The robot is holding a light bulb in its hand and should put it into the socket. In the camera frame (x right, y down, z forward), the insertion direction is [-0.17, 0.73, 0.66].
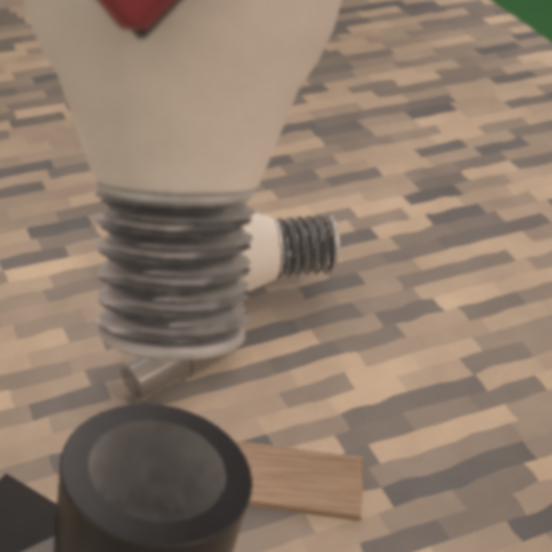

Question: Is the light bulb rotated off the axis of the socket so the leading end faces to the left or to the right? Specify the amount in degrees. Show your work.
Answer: Leading end at (171, 337)
30 mm back along its center line: (177, 153)
If it were straight, that would be at (201, 174)
The difference has a component of 29.1 px to the left
At about 6.64 px/mm, that's 29.1 / 6.64 = 4.4 mm
Its back end leans asin(4.4 / 30) = 8° that way, so its leading end points to the right
Answer: right, 8 deg
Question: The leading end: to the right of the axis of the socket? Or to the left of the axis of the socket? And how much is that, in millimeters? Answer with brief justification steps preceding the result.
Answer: Leading end at (171, 337), socket at (158, 467)
Gap along the axis ≈ 32.1 mm
Pushed straight in, it lands at (148, 465)
Its miss has a component of 9.9 px to the left
Scale that way ≈ 5.05 px/mm
Offset = 9.9 / 5.05 = 2.0 mm
Answer: left, 2.0 mm
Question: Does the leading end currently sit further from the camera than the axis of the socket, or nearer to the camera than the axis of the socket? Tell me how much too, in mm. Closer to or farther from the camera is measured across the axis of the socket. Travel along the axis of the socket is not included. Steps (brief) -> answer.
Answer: Leading end at (171, 337), socket at (158, 467)
Gap along the axis ≈ 32.1 mm
Pushed straight in, it lands at (148, 465)
Its miss has a component of 0.9 px further from the camera
Scale that way ≈ 3.65 px/mm
Offset = 0.9 / 3.65 = 0.2 mm
Answer: further, 0.2 mm
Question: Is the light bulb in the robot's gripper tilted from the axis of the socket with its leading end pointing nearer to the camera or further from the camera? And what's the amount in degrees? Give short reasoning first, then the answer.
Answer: If it were straight, the light bulb would be seen about 53° from end-on
It's seen about 72° from end-on
Its back end leans 72 - 53 = 19° further from the camera, so its leading end points nearer to the camera
Answer: nearer, 19 deg
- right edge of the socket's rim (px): (225, 480)
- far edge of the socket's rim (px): (166, 421)
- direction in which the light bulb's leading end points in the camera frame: [-0.04, 0.91, 0.40]
